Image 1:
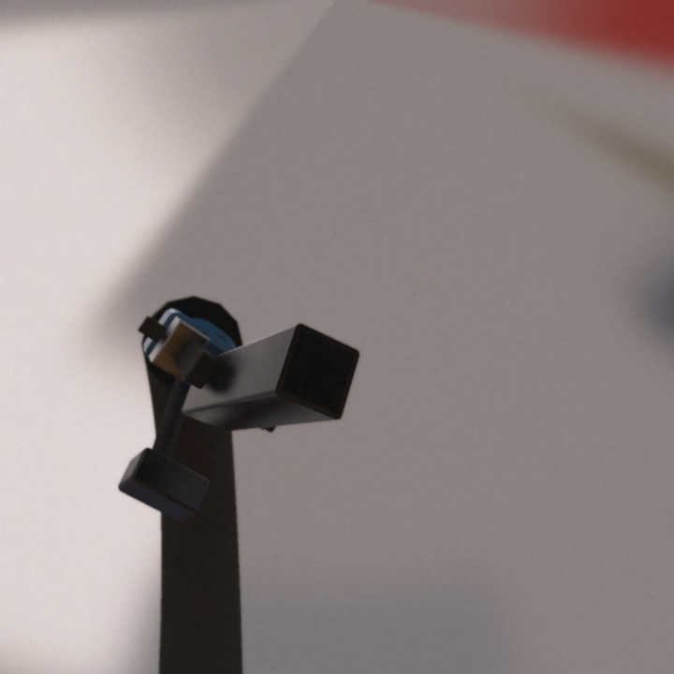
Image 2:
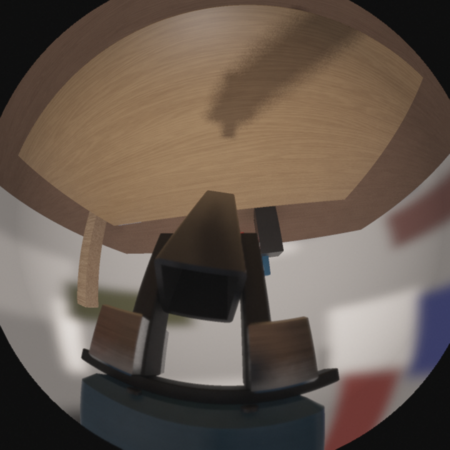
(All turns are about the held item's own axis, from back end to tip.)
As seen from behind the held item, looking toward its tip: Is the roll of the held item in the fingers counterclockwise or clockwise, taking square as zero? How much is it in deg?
Clockwise, 10°
